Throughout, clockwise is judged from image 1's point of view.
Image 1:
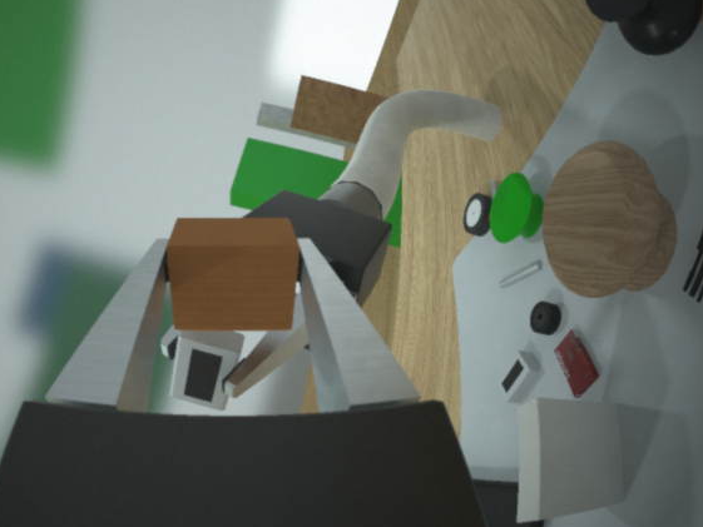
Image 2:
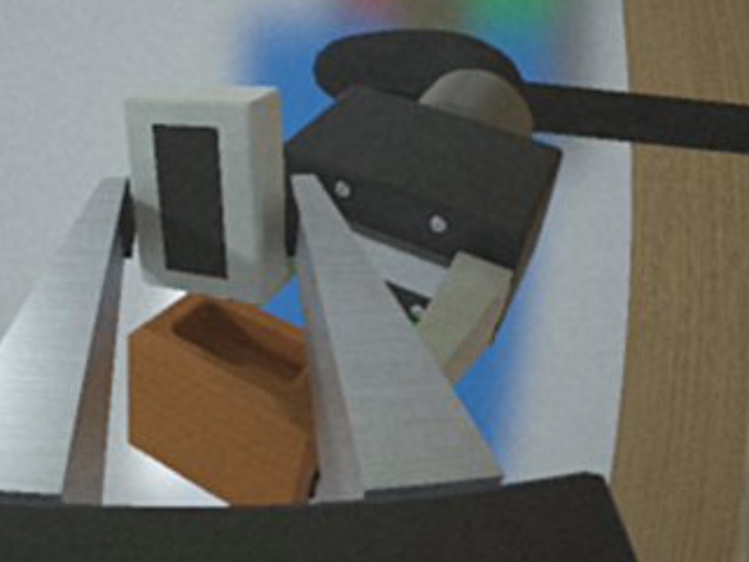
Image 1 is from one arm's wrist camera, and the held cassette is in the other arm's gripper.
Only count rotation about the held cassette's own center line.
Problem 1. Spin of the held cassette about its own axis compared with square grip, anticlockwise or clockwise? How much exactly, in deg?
27 deg anticlockwise
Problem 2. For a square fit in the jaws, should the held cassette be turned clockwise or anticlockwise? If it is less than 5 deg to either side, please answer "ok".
Clockwise
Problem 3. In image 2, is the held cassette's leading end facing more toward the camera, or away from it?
Away
